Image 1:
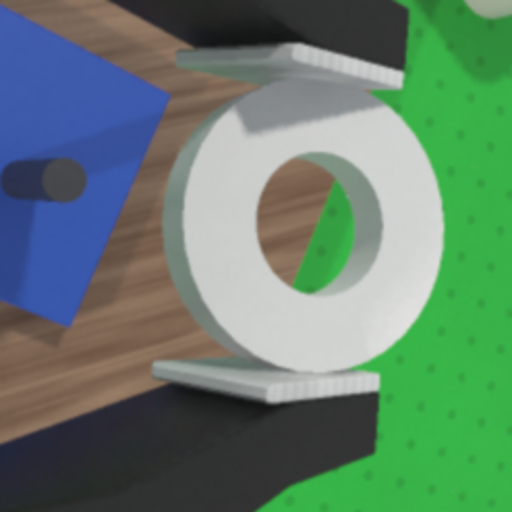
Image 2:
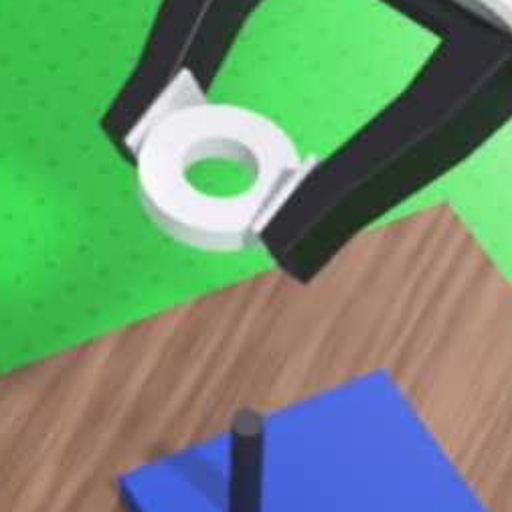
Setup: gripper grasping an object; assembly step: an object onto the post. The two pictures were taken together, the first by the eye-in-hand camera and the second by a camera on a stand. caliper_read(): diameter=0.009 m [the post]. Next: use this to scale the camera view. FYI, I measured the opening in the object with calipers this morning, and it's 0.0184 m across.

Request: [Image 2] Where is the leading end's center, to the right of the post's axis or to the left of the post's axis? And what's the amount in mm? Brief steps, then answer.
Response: Leading end at (217,187), post at (247,422)
Gap along the axis ≈ 90.5 mm
Pushed straight on, it lands at (214,427)
Its miss has a component of 33.5 px to the left
Scale that way ≈ 3.81 px/mm
Offset = 33.5 / 3.81 = 8.8 mm
So: Left, 8.8 mm
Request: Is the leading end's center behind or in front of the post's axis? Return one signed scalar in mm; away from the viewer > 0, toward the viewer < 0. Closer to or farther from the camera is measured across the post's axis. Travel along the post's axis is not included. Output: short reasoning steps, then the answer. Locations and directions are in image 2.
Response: Image 2: leading end at (217,187), post at (247,422)
Image 1: leading end at (294,227), post at (64,180)
Let g be the gap along the axis, d the offset away from image 2's camera, and s the offset to the right in image 2
s ≈ -8.8 mm
In image 2 it looks 54.3 mm out along the axis: 0.62 g + 0.79 d + 0.01 s = 54.3
In image 1 it looks 29.7 mm out along the axis: 0.26 g - 0.78 d - 0.57 s = 29.7
Solving: g = 89.9 mm, d = -1.7 mm
So: -1.7
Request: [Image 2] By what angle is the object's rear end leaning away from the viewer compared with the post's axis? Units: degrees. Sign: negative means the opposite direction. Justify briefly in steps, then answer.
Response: If it were straight, the object would be seen about 43° from end-on
It's seen about 40° from end-on
Its rear end leans 43 - 40 = 3° toward the viewer, so its leading end points away from the viewer
So: -3
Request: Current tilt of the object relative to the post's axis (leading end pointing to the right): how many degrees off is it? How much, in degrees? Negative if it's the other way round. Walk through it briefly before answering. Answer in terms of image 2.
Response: Leading end at (217,187)
10 mm back along its center line: (221,159)
If it were straight, that would be at (218,157)
The difference has a component of 2.9 px to the right
At about 4.35 px/mm, that's 2.9 / 4.35 = 0.7 mm
Its rear end leans asin(0.7 / 10) = 4° that way, so its leading end points to the left
So: -4
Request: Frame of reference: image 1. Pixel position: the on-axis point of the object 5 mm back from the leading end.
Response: (312,225)
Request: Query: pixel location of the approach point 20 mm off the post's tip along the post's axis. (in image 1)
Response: (93,180)
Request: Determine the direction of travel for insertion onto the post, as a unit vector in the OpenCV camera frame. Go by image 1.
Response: [-0.47, -0.05, 0.88]
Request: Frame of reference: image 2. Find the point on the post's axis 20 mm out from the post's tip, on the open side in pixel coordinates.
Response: (249,374)
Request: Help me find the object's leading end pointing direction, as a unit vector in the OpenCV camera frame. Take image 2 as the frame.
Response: [-0.10, 0.50, 0.86]
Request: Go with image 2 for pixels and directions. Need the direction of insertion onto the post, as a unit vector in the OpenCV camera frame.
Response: [-0.04, 0.56, 0.83]
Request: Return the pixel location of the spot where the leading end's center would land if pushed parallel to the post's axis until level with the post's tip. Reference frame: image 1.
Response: (97,210)
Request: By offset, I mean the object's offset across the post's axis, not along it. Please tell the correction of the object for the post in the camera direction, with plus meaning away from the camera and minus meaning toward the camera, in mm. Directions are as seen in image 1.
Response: -7.0 mm
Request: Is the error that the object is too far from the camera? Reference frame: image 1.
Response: Yes
